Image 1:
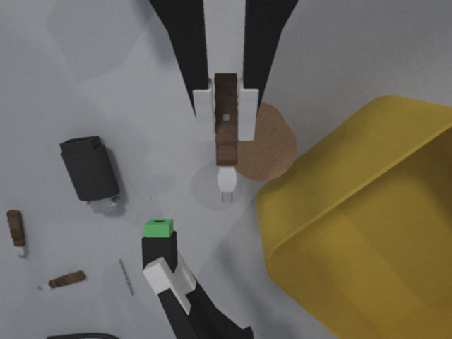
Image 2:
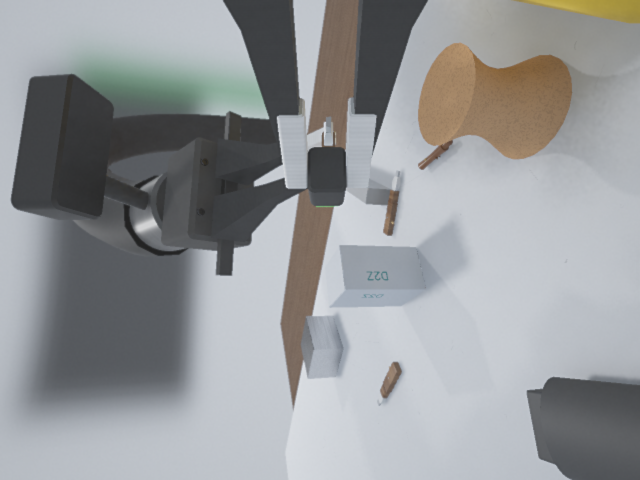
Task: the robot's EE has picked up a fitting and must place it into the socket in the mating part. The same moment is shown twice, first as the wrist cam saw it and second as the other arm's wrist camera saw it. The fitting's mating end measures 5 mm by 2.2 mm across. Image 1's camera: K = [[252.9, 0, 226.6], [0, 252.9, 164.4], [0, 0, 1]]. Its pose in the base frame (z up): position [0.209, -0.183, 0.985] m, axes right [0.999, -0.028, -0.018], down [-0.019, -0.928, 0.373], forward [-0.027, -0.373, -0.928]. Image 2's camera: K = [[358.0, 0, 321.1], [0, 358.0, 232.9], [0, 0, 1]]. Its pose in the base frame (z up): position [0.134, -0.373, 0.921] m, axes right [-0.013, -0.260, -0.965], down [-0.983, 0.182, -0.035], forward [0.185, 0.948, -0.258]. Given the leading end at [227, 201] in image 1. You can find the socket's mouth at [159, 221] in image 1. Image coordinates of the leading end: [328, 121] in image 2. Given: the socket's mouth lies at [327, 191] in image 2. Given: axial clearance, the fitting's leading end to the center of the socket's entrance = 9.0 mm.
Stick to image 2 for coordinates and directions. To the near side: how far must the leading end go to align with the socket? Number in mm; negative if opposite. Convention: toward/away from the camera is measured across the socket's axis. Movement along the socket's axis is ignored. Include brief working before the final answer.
Image 2: leading end at [328, 121], socket at [327, 191]
Image 1: leading end at [227, 201], socket at [159, 221]
Let g be the gap along the axis, d the offset away from image 2's camera, and s the offset to the right in image 2
s ≈ 0.5 mm
In image 2 it looks -28.2 mm out along the axis: 0.29 g - 0.96 d + 0.01 s = -28.2
In image 1 it looks 6.0 mm out along the axis: 0.95 g - 0.08 d + 0.29 s = 6.0
Solving: g = 8.9 mm, d = 32.1 mm
Answer: 32.1
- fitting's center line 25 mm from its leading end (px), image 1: [226, 148]
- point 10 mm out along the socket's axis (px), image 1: [158, 200]
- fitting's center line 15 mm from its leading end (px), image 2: [328, 138]
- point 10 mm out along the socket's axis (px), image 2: [327, 198]
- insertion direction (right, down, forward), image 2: [-0.02, -0.17, -0.98]
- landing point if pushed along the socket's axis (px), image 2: [328, 110]
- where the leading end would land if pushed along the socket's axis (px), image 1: [227, 220]
